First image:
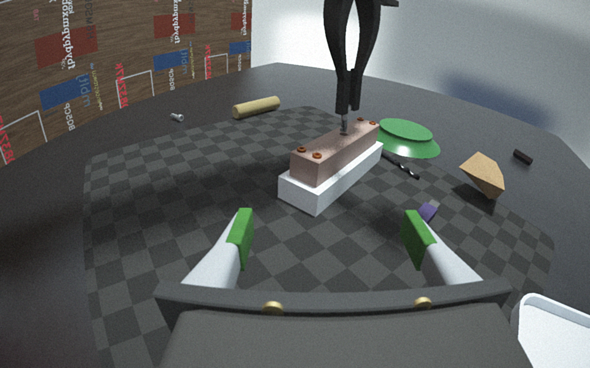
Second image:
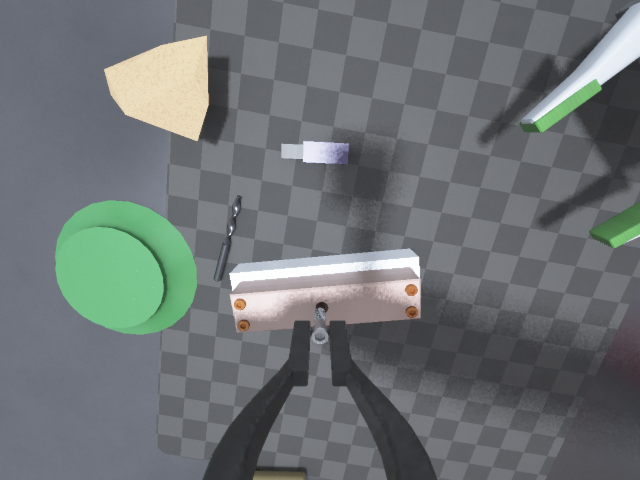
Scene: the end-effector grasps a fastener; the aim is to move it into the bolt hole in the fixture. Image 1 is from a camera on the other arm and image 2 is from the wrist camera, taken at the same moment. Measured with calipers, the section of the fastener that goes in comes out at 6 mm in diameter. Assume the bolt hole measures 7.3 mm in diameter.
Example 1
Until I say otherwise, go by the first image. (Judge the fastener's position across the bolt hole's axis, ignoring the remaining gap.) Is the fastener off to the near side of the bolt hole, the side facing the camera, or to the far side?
far

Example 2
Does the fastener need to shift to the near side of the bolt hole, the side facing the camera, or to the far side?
near

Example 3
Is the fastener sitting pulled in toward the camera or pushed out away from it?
Pushed out away from the camera, 1.6 mm.
